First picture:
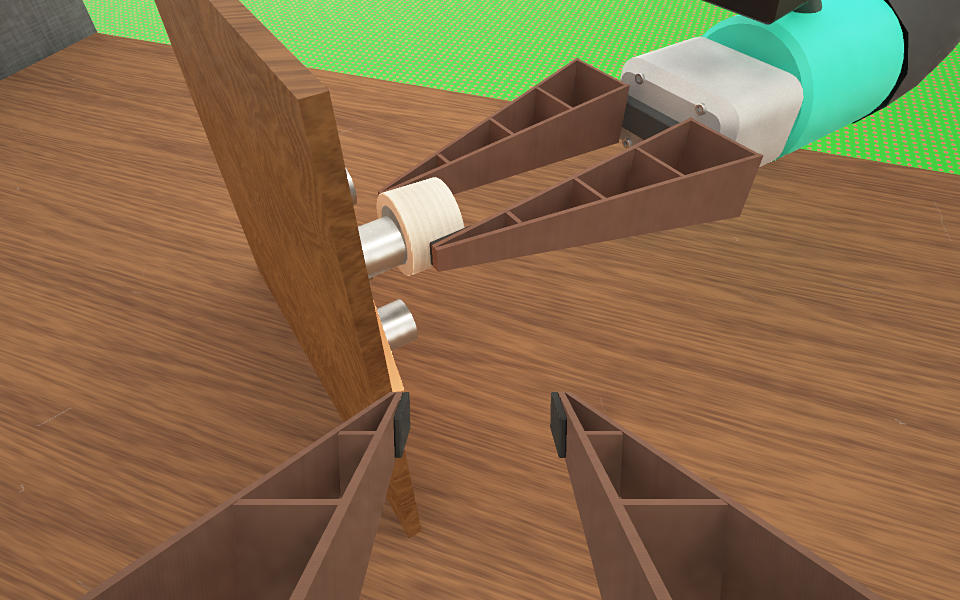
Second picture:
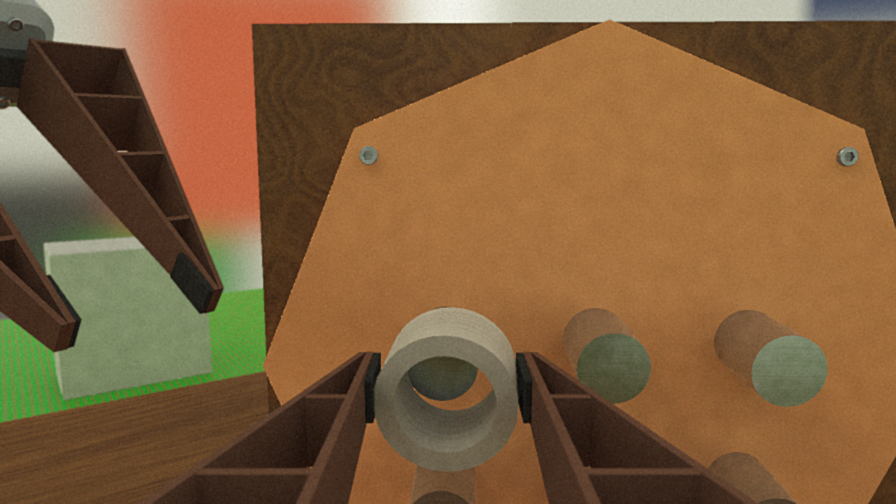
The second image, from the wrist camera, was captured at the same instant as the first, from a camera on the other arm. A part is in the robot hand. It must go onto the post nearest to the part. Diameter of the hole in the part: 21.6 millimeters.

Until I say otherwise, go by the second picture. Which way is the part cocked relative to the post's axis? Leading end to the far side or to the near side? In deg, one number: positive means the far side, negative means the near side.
-3
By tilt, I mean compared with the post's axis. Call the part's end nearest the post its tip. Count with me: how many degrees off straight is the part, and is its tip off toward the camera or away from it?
3 degrees, toward the camera.
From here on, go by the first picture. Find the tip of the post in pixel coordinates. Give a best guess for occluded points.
[394, 239]
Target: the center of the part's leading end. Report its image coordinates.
[394, 235]
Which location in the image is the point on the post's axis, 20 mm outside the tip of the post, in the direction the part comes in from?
[444, 219]
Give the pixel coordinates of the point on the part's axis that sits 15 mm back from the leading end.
[432, 222]
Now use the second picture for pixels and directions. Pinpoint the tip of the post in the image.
[441, 366]
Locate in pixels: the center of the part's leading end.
[451, 368]
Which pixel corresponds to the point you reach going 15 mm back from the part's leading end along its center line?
[447, 394]
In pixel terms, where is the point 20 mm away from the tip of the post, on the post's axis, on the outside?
[436, 397]
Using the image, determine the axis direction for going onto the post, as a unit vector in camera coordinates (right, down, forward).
[0.04, -0.16, 0.99]
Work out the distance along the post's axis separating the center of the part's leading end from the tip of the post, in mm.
1.0 mm
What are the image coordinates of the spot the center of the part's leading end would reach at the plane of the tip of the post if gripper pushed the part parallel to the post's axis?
[452, 367]
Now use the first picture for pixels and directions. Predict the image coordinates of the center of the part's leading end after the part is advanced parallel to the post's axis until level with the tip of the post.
[391, 236]
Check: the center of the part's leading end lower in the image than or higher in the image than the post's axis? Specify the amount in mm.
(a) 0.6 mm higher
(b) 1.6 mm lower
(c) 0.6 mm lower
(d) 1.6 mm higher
d
